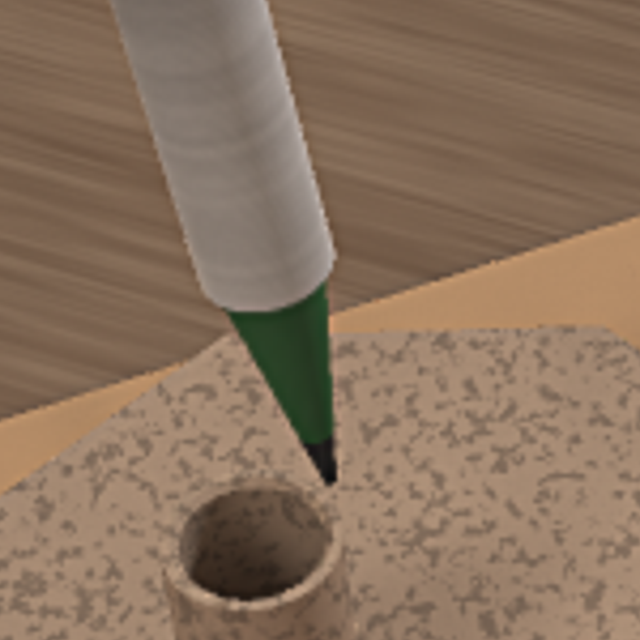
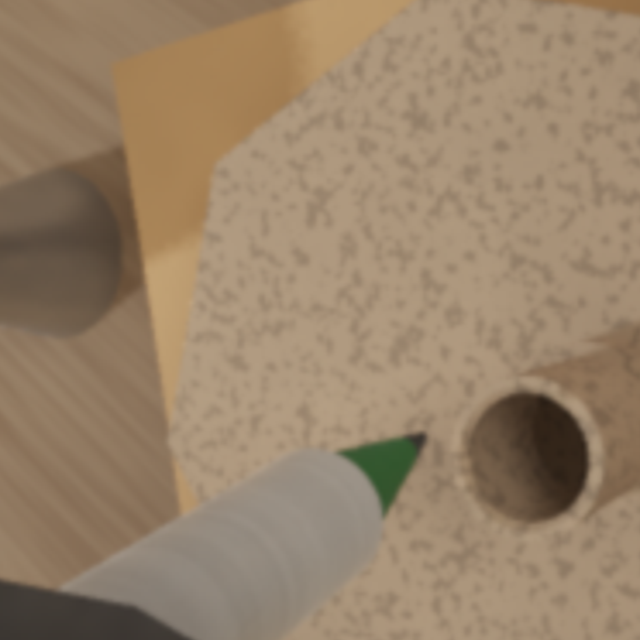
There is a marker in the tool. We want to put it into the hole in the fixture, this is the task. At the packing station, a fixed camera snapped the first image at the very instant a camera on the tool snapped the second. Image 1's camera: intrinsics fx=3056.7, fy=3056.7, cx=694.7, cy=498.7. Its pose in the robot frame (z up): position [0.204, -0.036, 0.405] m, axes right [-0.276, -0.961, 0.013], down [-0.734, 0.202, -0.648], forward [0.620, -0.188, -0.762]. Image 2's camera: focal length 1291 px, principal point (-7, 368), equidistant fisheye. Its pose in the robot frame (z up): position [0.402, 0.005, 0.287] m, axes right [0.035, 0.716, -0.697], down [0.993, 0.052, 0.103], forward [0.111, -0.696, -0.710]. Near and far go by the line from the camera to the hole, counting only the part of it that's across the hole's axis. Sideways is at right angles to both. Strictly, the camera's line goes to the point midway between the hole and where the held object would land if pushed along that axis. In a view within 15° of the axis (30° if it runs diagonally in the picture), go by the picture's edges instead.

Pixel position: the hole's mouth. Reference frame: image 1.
(251, 538)
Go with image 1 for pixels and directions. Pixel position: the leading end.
(330, 480)
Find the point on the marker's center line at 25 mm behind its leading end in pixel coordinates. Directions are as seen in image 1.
(282, 318)
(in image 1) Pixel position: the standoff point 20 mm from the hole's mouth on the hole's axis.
(233, 422)
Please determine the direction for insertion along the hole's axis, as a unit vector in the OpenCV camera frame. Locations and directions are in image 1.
[-0.01, 0.65, 0.76]
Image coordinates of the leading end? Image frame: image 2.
(422, 437)
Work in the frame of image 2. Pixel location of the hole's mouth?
(525, 459)
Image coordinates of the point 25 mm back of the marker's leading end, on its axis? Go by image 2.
(345, 495)
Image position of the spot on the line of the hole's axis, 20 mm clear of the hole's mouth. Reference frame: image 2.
(463, 487)
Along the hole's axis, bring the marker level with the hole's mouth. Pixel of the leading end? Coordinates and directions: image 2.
(459, 423)
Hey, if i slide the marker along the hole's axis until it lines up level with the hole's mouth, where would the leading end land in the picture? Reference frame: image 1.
(338, 546)
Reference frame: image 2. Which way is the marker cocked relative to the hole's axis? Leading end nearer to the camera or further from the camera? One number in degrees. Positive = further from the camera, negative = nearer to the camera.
4
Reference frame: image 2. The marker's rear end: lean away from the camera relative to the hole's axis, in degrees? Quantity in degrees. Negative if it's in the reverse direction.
-4
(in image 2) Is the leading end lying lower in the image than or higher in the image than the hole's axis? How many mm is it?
Higher, 7.4 mm
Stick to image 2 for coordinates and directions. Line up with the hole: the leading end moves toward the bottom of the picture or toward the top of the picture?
Down
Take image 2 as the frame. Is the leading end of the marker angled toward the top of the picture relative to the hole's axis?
Yes
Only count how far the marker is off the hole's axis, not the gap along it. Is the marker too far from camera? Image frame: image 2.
Yes
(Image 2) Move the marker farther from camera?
No
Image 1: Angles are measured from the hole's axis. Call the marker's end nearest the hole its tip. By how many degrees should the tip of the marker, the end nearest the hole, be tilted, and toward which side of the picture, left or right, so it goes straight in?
7° to the left
